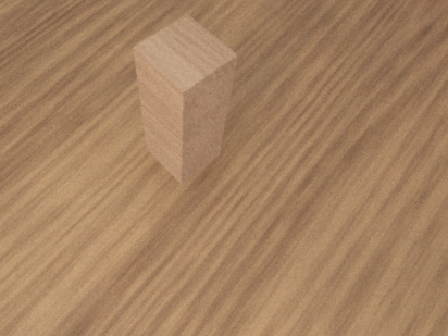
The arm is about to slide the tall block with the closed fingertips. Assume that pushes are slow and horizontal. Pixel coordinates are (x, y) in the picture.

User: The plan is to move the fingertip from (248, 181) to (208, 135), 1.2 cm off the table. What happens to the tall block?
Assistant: It slides, and turns counterclockwise by about 35° (seen from above).
